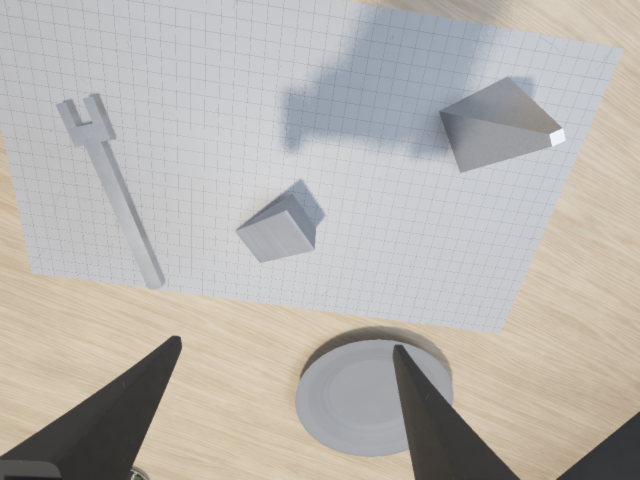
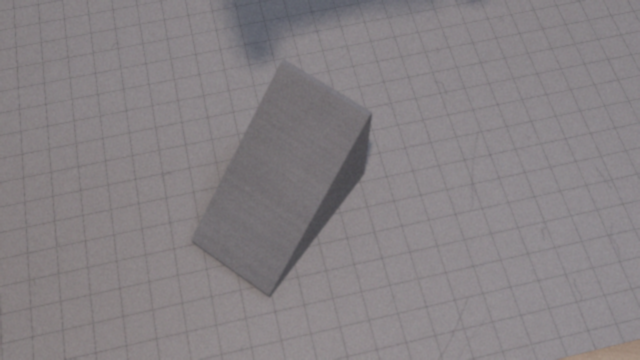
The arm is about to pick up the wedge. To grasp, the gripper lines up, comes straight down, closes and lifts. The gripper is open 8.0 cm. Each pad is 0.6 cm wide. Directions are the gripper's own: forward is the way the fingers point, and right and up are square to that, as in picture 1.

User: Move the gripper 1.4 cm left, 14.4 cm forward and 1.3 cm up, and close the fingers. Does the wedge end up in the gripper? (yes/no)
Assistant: no

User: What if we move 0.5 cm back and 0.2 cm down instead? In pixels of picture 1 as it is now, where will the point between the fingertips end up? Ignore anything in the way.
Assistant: (285, 360)

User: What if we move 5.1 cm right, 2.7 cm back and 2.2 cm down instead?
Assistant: (434, 460)

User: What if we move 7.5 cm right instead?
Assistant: (484, 354)

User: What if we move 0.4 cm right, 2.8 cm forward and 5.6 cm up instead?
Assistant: (305, 183)

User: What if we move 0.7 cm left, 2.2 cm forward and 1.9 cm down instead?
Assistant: (276, 347)

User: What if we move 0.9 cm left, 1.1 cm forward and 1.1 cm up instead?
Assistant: (267, 303)
